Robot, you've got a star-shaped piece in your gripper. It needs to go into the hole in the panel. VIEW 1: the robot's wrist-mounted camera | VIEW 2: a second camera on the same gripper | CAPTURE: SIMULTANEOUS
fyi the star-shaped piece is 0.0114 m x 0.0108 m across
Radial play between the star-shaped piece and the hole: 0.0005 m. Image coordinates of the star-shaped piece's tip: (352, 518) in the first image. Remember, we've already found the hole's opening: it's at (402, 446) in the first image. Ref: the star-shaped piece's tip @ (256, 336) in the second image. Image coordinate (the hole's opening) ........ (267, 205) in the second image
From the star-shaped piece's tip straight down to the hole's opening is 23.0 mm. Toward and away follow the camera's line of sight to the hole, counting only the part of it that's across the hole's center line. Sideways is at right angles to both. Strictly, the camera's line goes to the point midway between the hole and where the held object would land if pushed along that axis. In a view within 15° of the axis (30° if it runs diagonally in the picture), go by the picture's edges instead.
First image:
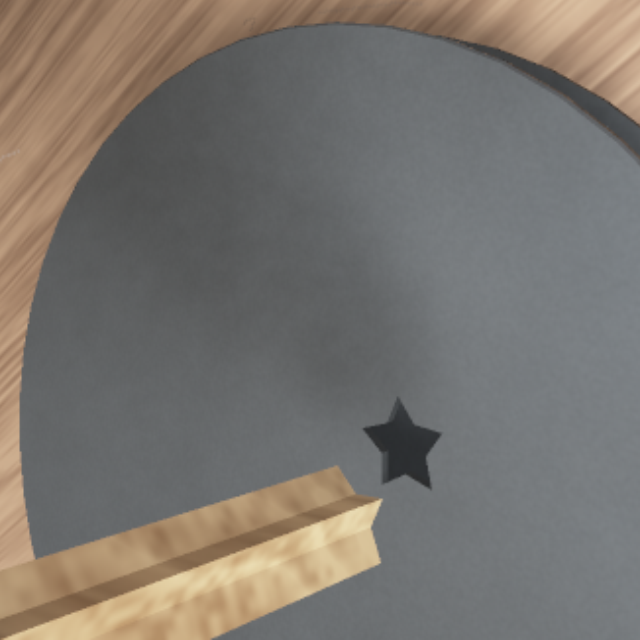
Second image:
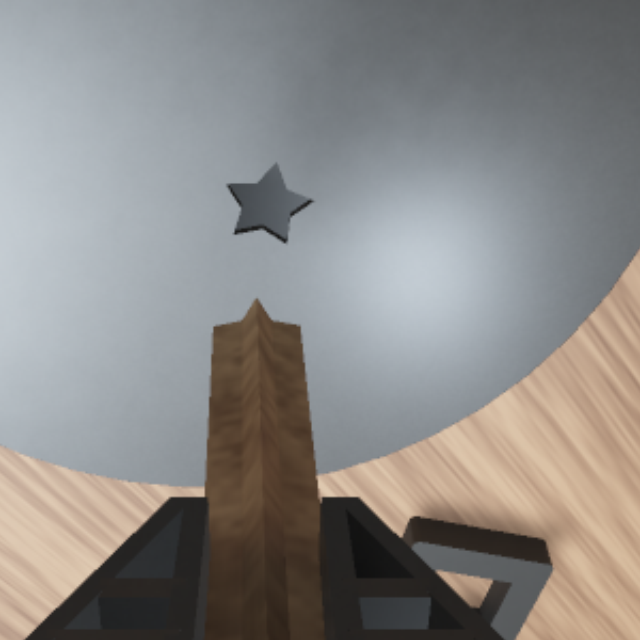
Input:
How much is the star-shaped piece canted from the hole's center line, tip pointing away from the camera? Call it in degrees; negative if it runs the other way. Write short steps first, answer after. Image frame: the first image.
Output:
If it were straight, the star-shaped piece would be seen about 40° from end-on
It's seen about 44° from end-on
Its back end leans 44 - 40 = 4° away from the camera, so its tip points towards the camera
=> -4
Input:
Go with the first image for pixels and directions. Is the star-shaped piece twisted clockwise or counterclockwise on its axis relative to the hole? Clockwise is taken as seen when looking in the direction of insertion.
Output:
Counterclockwise
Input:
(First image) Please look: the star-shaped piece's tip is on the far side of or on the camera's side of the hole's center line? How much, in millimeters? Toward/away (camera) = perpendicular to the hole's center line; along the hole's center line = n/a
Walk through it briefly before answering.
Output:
The first image: tip at (352, 518), hole at (402, 446)
The second image: tip at (256, 336), hole at (267, 205)
Let g be the gap along the axis, d the offset away from the first image's camera, and s the offset downward in the first image
s ≈ 5.1 mm
In the first image it looks 8.5 mm out along the axis: 0.59 g + 0.81 d - 0.03 s = 8.5
In the second image it looks 16.9 mm out along the axis: 0.43 g - 0.76 d + 0.49 s = 16.9
Solving: g = 22.9 mm, d = -6.0 mm
=> Camera's side, 6.0 mm
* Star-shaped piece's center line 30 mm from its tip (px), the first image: (136, 599)
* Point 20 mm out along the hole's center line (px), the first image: (313, 486)
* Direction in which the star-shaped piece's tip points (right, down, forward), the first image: [0.67, 0.02, 0.75]
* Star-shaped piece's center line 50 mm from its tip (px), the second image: (264, 586)
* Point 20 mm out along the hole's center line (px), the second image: (265, 272)
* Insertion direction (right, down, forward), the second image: [0.01, -0.59, 0.81]
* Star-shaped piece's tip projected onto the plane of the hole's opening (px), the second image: (259, 253)
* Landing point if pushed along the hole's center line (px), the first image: (452, 465)
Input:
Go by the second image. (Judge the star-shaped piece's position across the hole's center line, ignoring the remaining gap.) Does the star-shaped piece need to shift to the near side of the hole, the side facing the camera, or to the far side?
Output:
near
